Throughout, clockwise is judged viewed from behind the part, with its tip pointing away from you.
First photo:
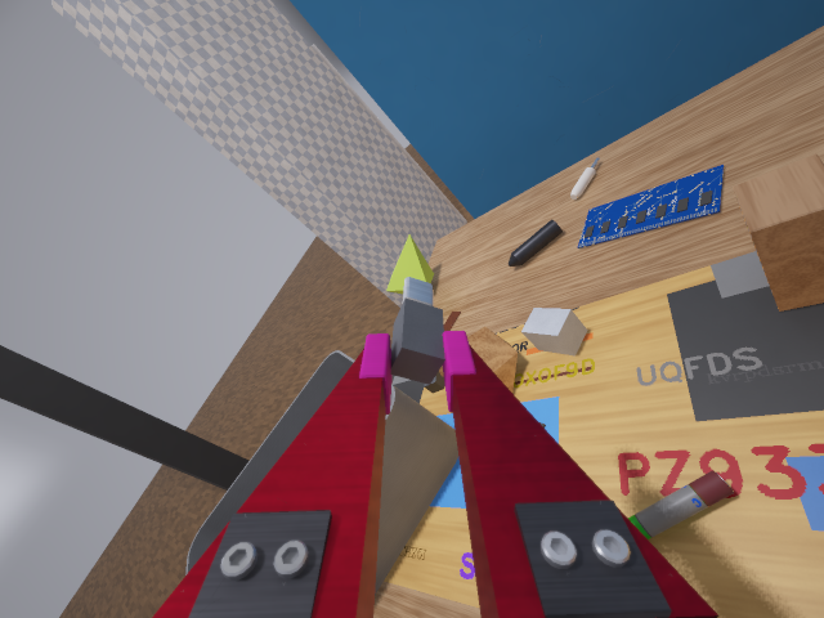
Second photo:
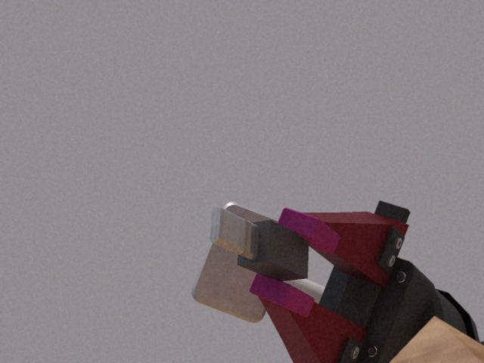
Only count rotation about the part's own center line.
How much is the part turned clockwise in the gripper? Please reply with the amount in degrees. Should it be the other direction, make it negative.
22
